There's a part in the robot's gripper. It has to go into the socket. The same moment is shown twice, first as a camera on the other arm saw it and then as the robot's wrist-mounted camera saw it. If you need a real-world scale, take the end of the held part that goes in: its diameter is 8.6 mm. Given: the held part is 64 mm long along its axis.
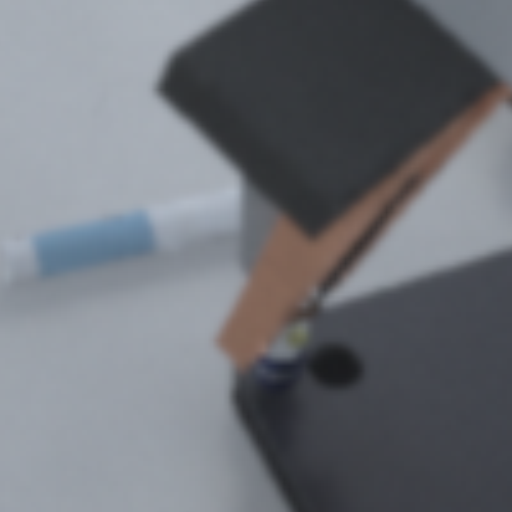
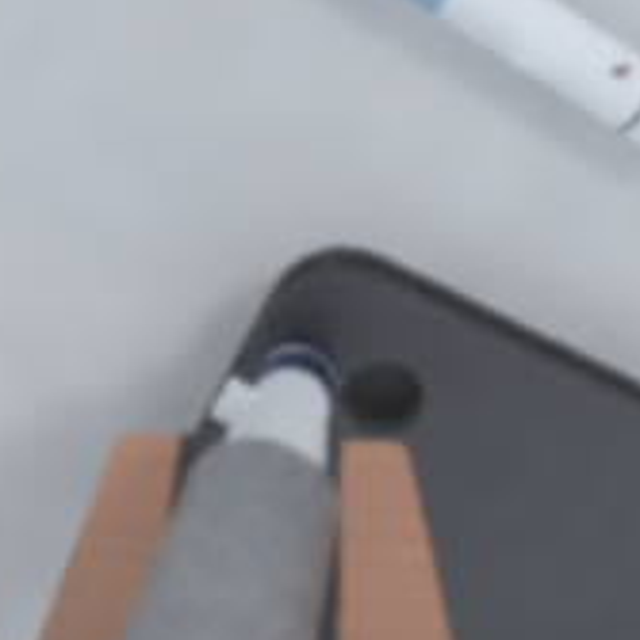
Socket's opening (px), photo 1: (334, 366)
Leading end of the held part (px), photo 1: (277, 371)
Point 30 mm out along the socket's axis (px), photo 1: (356, 250)
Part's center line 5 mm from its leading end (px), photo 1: (278, 354)
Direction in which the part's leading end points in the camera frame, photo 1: [0.00, 0.64, 0.77]
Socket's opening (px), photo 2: (382, 399)
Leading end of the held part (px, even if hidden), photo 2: (301, 365)
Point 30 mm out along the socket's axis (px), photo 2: (381, 544)
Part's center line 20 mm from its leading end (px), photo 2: (275, 451)
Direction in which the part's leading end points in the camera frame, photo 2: [0.12, -0.30, 0.95]
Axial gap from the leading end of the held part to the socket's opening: 3 mm
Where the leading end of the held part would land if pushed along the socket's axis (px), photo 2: (303, 354)
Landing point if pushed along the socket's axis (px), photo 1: (276, 381)
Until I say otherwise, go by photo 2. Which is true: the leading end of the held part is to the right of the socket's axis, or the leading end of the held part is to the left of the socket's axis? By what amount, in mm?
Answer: Left, 10 mm
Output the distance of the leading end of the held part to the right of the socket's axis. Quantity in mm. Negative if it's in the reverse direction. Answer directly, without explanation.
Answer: -10
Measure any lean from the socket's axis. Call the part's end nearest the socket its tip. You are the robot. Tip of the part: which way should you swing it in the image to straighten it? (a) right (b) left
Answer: b
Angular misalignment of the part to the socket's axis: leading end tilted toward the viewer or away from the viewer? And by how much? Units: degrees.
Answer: 0°
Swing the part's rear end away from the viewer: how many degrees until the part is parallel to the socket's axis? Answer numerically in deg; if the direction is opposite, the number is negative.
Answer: 0
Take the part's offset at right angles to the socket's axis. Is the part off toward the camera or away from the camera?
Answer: toward the camera
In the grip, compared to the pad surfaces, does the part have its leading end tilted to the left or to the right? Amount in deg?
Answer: Right, 6°
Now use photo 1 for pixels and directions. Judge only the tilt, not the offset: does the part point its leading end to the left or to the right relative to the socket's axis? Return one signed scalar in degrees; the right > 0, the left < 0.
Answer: 2
